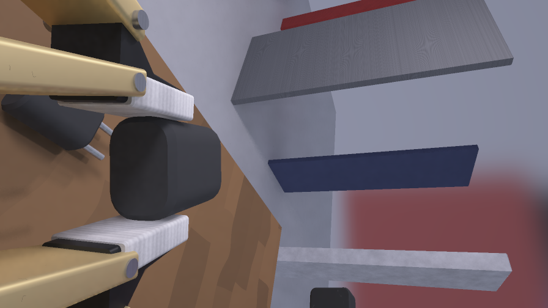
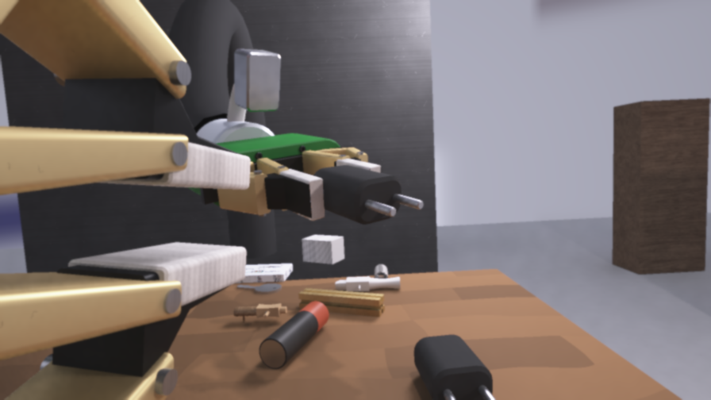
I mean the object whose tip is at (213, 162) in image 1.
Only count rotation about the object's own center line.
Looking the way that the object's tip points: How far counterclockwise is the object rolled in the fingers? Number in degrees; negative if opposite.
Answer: 3

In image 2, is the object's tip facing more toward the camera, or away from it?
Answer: toward

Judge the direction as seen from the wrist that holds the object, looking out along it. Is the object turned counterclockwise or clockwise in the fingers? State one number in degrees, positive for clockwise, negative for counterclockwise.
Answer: -3

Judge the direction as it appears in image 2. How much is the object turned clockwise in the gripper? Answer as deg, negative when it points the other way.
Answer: 3
